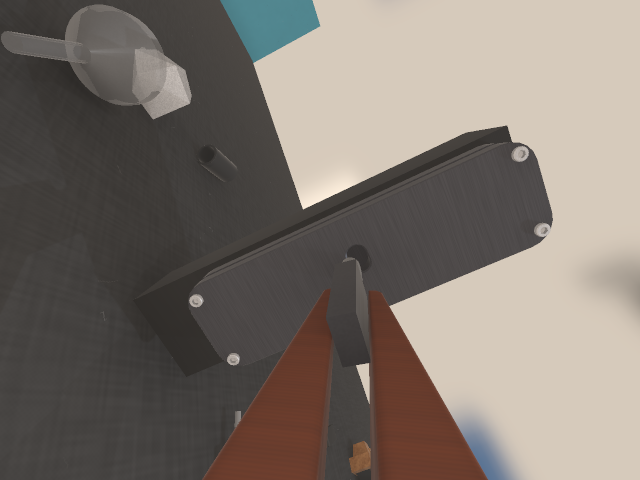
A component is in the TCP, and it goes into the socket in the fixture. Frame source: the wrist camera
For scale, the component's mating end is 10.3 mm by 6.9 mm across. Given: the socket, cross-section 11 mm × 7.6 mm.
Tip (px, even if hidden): (351, 269)
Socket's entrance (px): (358, 259)
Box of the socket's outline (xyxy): [346, 245, 370, 272]
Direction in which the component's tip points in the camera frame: [0.11, -0.30, 0.95]
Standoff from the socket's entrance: 0.8 mm
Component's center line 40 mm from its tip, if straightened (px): (366, 327)
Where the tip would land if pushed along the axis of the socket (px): (351, 268)
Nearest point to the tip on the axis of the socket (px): (358, 259)
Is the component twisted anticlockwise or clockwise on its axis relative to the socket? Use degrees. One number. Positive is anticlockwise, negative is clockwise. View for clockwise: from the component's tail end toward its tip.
-8
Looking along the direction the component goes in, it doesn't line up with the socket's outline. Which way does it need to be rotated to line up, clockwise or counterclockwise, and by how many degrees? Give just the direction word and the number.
counterclockwise 8
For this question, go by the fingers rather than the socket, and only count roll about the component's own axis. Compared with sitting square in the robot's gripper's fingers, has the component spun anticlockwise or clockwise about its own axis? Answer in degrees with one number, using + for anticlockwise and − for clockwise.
17
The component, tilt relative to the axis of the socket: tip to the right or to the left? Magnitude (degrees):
Right, 7°
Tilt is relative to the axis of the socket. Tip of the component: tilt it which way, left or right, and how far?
7° to the left
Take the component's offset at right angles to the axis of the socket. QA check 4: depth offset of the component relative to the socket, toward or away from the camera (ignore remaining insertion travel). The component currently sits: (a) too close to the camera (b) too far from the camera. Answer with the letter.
b
